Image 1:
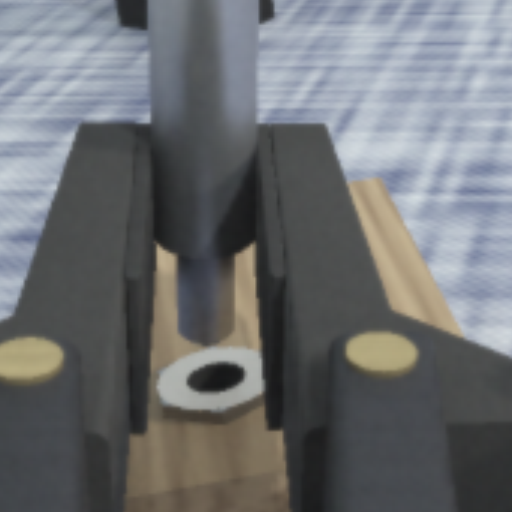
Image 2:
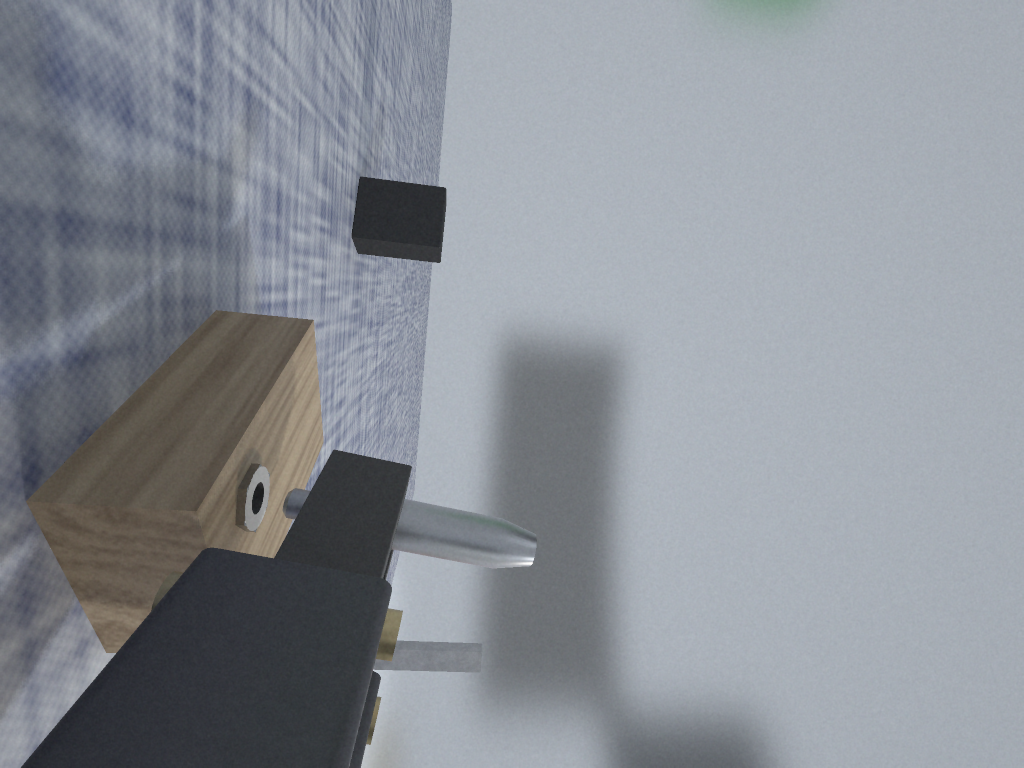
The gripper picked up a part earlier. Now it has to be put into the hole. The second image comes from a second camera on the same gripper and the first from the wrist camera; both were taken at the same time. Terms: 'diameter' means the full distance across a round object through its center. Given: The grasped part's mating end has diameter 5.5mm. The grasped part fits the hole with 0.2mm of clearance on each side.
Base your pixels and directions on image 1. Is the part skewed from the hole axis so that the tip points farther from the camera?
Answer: Yes

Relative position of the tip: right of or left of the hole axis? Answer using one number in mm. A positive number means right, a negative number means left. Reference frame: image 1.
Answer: 0

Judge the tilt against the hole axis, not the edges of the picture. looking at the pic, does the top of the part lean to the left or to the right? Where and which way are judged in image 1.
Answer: right

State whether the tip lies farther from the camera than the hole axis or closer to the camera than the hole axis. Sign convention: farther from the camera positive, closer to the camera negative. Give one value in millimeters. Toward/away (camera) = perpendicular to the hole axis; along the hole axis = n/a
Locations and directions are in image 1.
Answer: -1

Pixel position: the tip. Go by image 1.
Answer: [206, 335]

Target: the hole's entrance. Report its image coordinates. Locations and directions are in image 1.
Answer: [216, 377]

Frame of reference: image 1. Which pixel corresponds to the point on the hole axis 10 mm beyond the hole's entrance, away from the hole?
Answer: [202, 288]

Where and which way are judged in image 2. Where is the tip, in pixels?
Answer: [286, 501]

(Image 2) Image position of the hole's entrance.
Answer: [257, 498]

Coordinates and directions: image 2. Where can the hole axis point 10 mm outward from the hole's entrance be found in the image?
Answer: [313, 501]

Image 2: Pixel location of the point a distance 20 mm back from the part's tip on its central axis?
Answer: [394, 523]

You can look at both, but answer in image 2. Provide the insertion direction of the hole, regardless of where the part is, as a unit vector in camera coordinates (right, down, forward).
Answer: [-0.99, -0.09, -0.11]

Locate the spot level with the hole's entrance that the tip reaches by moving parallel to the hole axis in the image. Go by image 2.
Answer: [256, 500]

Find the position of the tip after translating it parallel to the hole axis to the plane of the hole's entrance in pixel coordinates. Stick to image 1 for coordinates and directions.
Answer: [213, 382]

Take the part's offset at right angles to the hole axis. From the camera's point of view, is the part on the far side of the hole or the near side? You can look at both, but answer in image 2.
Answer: The near side

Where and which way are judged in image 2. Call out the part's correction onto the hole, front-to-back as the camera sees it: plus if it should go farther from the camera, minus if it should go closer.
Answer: +1 mm
